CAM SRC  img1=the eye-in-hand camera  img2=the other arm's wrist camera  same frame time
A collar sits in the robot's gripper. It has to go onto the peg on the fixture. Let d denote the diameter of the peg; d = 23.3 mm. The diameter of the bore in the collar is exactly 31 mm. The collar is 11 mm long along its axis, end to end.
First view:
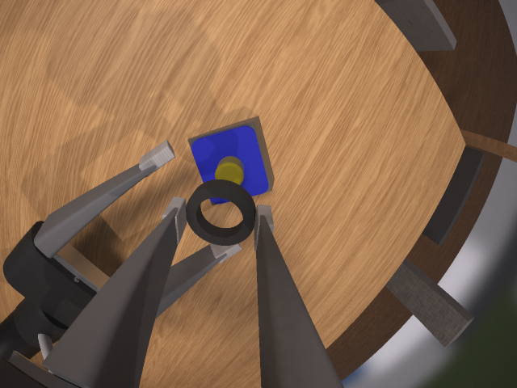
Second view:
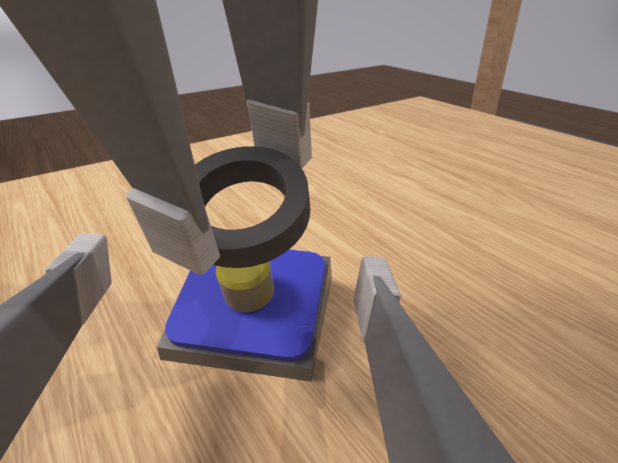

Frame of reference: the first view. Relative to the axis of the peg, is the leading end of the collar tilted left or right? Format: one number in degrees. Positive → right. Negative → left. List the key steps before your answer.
Leading end at (222, 209)
10 mm back along its center line: (219, 218)
If it were straight, that would be at (221, 217)
The difference has a component of 1.5 px left
At about 1.55 px/mm, that's 1.5 / 1.55 = 1.0 mm
Its rear end leans asin(1.0 / 10) = 6° that way, so its leading end points right
Answer: +6
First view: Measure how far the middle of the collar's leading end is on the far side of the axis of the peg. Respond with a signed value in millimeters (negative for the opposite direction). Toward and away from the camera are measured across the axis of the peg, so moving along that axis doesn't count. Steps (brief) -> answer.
The first view: leading end at (222, 209), peg at (229, 177)
The second view: leading end at (245, 213), peg at (242, 264)
Let g be the gap along the axis, d the offset away from the first view's camera, and s the offset to the right in the first view
s ≈ -0.1 mm
In the first view it looks 22.6 mm out along the axis: 0.39 g + 0.92 d = 22.6
In the second view it looks 17.2 mm out along the axis: 0.65 g - 0.61 d + 0.44 s = 17.2
Solving: g = 35.5 mm, d = 9.5 mm
Answer: +9.5
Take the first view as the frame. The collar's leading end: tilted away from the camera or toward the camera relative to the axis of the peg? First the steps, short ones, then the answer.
Leading end at (222, 209)
10 mm back along its center line: (219, 218)
If it were straight, that would be at (221, 217)
The difference has a component of 0.6 px away from the camera
At about 1.29 px/mm, that's 0.6 / 1.29 = 0.5 mm
Its rear end leans asin(0.5 / 10) = 3° that way, so its leading end points toward the camera
Answer: Toward
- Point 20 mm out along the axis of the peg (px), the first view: (226, 187)
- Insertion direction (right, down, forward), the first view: [-0.04, -0.45, 0.89]
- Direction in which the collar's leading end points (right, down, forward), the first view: [0.07, -0.47, 0.88]
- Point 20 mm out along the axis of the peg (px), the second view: (233, 232)
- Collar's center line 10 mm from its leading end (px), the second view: (239, 194)
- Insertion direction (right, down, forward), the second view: [0.05, 0.69, 0.72]
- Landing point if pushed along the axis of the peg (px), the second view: (258, 275)
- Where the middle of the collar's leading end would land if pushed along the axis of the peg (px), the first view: (226, 187)
